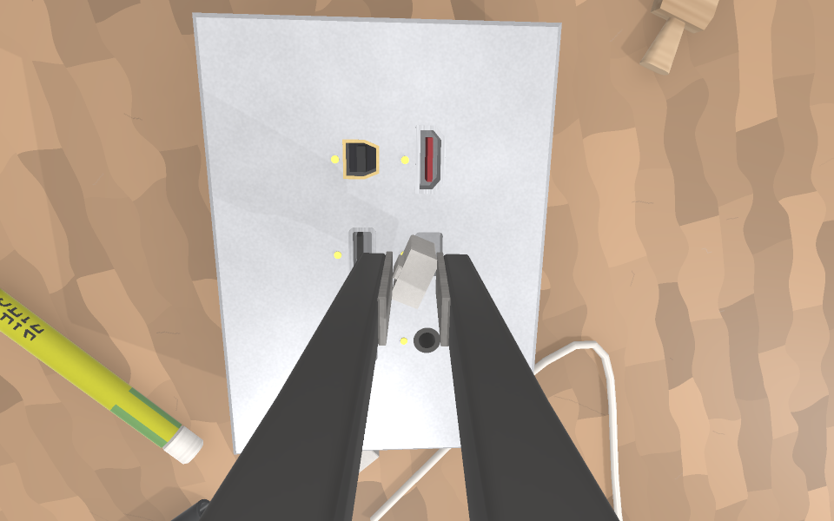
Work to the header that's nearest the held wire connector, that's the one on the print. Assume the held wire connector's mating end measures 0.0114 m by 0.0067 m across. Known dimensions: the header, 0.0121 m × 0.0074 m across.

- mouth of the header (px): x=428, y=254
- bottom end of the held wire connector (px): x=414, y=258
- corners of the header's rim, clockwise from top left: x=415, y=232, x=442, y=232, x=441, y=276, x=414, y=276
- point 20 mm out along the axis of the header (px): x=436, y=275
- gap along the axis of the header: 5 mm
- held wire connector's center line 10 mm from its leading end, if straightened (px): x=417, y=268
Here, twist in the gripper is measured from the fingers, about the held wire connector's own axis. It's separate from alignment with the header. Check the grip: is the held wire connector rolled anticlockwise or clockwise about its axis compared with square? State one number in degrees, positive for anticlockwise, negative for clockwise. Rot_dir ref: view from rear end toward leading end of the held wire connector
-23
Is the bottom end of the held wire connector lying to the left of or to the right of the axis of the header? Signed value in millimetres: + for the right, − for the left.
-4
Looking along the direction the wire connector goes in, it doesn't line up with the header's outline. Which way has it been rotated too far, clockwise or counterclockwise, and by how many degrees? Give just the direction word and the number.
clockwise 23
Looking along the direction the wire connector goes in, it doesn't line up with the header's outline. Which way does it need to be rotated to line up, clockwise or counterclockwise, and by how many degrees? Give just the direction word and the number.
counterclockwise 23
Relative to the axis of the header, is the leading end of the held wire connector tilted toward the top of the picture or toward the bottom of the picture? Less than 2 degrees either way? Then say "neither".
up
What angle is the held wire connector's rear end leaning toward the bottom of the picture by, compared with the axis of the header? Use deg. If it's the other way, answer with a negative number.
4
